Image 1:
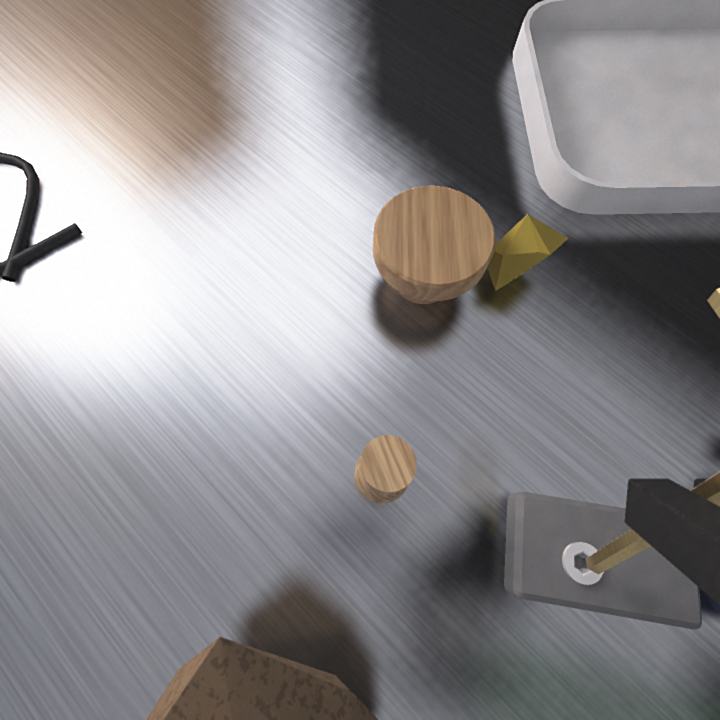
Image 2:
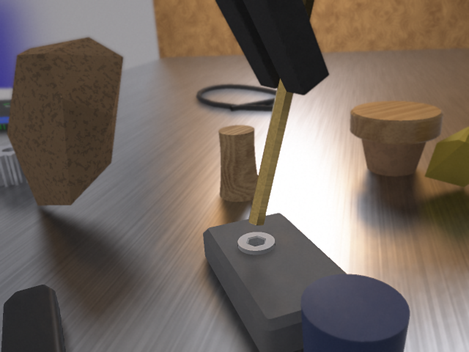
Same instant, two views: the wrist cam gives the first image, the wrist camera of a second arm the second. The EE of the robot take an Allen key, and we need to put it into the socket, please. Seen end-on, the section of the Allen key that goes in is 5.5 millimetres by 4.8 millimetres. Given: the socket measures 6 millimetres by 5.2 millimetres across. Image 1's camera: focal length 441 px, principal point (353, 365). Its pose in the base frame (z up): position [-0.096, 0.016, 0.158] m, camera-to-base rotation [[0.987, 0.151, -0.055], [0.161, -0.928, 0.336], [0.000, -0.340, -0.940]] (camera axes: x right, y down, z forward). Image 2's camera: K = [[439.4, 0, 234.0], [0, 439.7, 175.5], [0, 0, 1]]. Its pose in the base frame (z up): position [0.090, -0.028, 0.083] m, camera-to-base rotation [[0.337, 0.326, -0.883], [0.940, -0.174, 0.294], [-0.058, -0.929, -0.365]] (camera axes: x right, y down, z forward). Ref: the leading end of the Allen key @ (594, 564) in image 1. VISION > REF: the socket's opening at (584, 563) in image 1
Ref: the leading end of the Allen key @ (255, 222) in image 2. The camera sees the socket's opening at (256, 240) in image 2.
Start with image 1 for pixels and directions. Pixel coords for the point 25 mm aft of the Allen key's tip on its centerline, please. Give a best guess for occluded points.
(637, 539)
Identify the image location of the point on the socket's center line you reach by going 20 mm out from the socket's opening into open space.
(621, 569)
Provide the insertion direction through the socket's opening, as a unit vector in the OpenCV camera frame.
[0.00, 0.34, 0.94]
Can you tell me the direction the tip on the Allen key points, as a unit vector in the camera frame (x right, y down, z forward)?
[0.02, 0.61, 0.79]
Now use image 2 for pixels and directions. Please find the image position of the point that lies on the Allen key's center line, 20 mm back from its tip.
(269, 161)
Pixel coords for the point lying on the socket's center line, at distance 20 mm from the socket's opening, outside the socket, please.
(253, 183)
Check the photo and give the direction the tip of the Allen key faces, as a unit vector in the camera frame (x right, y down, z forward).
[-0.20, 0.96, 0.20]
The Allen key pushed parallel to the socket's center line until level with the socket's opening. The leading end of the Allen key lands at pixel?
(256, 240)
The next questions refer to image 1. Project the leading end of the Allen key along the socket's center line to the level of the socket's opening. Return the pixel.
(584, 562)
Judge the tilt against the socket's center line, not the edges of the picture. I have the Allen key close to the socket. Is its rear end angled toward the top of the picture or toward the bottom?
Top
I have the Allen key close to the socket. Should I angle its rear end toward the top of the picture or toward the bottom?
Bottom
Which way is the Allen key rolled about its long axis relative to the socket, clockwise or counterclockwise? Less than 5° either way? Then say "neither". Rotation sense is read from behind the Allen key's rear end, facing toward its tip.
Counterclockwise
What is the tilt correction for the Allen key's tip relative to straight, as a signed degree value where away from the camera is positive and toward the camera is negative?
-4°
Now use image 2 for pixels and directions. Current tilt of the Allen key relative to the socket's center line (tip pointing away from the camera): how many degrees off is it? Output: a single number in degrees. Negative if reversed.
-10
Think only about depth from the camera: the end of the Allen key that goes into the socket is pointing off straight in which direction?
Toward the camera
